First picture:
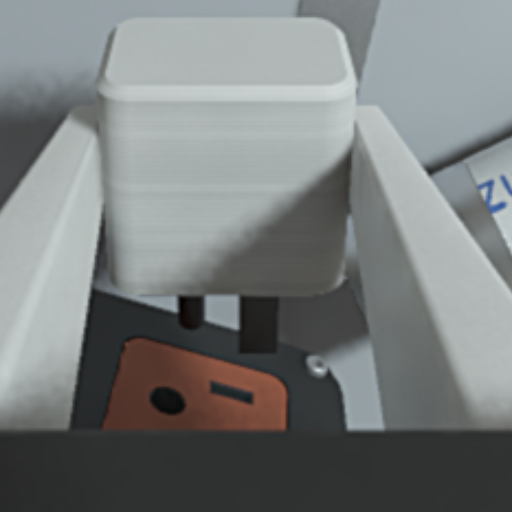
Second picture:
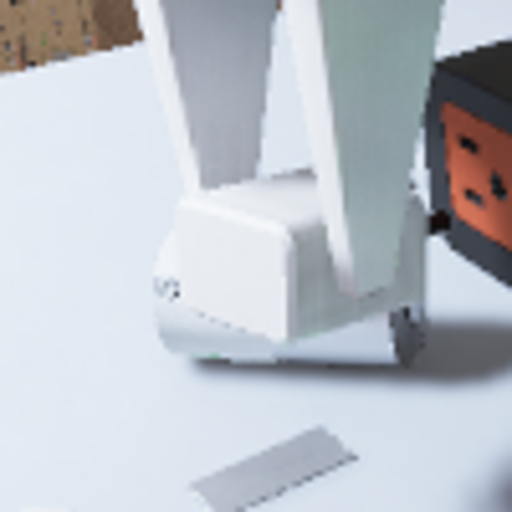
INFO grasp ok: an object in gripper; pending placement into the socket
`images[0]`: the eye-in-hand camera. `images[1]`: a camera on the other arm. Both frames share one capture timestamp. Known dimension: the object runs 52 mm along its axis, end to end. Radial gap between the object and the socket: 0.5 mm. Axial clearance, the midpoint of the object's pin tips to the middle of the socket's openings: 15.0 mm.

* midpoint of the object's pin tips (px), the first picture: [226, 321]
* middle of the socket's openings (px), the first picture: [200, 410]
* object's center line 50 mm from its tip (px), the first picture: [226, 63]
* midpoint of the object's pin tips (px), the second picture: [424, 215]
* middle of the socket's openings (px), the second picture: [483, 178]
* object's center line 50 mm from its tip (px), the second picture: [239, 268]
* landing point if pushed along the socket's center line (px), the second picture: [484, 194]
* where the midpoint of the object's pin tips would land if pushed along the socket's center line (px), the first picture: [202, 394]
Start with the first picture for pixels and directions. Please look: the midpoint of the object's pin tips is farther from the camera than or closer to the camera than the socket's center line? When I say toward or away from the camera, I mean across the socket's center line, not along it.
farther
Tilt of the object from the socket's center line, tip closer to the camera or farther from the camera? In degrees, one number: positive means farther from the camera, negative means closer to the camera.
13
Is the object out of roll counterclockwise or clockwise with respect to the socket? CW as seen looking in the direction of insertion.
counterclockwise
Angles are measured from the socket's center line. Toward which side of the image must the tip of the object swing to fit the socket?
Left
